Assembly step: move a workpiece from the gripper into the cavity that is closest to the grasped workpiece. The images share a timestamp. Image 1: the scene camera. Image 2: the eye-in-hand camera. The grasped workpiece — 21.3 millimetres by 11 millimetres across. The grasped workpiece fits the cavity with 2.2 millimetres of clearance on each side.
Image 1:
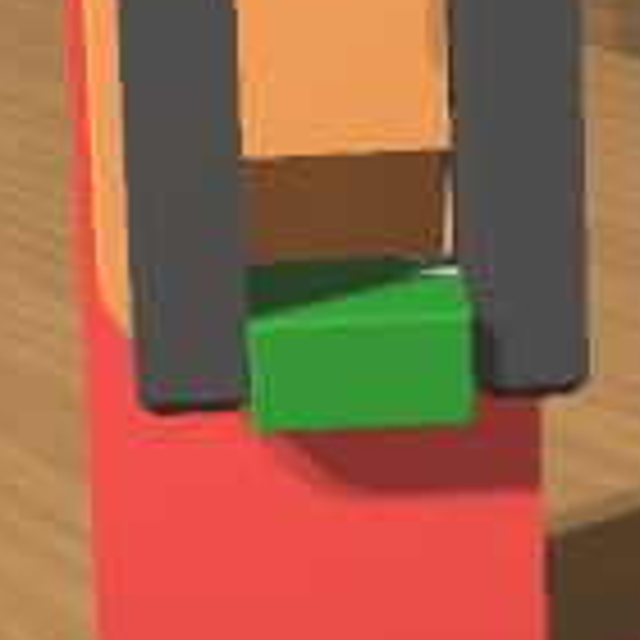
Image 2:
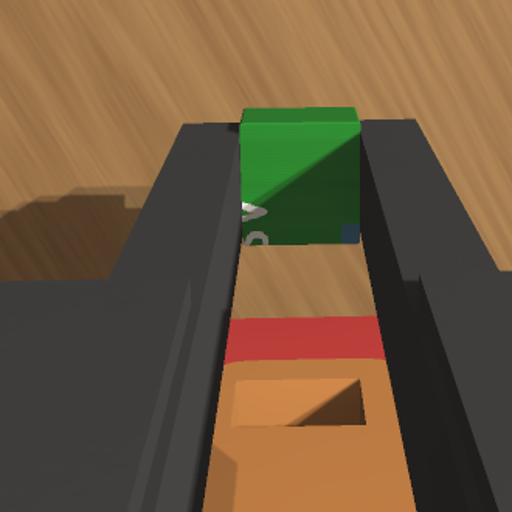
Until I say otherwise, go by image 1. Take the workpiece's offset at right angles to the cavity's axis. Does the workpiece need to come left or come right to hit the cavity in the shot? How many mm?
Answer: Right, 1.1 mm

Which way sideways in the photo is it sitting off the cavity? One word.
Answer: left

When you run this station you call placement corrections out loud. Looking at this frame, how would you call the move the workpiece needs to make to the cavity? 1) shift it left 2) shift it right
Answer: 2
